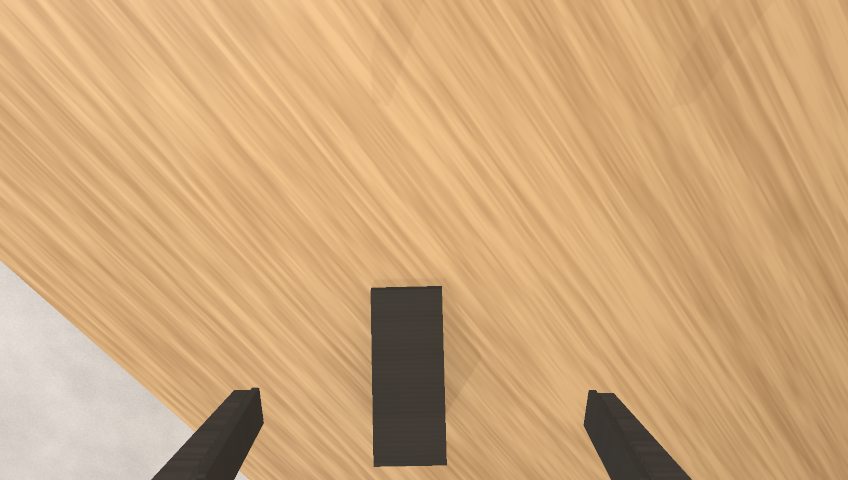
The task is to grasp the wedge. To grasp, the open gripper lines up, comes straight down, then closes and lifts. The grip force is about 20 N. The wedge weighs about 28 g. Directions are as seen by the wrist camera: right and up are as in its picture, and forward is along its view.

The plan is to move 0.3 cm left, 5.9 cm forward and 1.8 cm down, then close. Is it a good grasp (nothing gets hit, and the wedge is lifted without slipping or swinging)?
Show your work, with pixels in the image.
Open fingertips: (309, 391) and (523, 392)
Their height above the table: 1.3 cm
Way in: clear.
The fingers overlap it by 0.9 cm from their tips.
Width at the pads: 2.9 cm
Once gripped, the pads press on it head-on.
Weight: about 28 g
Center of mass: (409, 386), 0.0 cm horizontally from the middle of where it's gripped
The pads can hold that.
Answer: Yes
